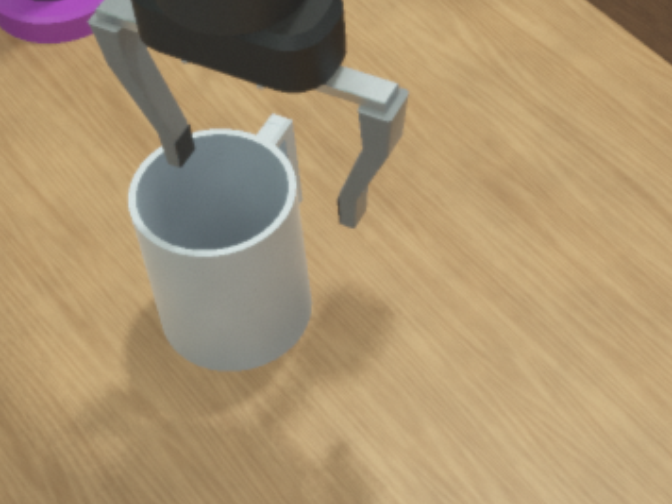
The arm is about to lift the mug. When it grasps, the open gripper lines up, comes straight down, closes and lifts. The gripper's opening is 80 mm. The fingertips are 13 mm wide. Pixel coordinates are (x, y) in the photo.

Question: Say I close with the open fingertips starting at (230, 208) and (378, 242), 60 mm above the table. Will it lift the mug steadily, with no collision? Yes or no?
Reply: Yes
